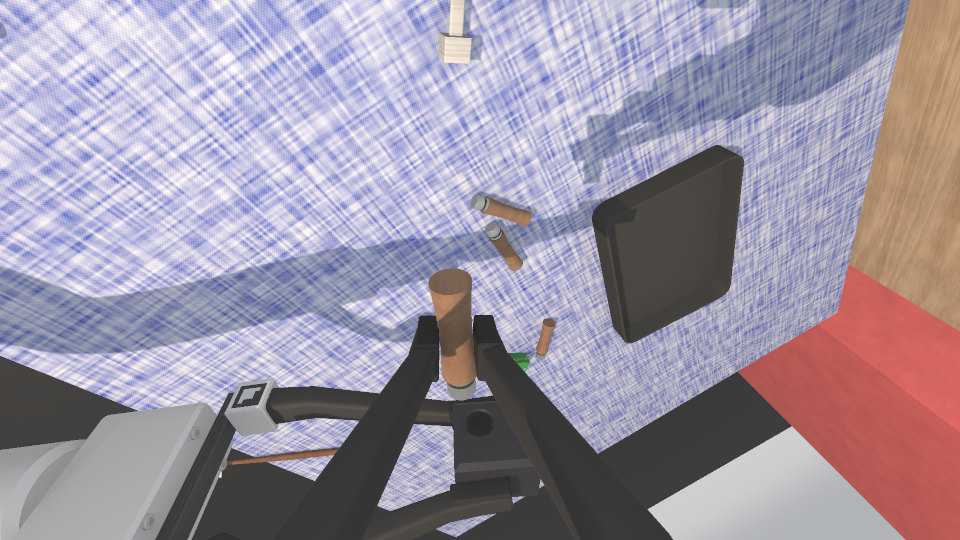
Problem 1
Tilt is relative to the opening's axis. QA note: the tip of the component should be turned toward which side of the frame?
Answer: Left
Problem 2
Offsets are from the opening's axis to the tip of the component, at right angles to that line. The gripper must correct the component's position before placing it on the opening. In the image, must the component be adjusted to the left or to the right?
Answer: To the right
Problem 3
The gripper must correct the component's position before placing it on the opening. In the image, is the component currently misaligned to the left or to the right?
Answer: To the left
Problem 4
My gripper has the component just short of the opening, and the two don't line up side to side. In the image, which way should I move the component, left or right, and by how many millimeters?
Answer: Right, 6 mm
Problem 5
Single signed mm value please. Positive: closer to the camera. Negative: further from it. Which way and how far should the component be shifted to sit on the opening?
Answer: 4
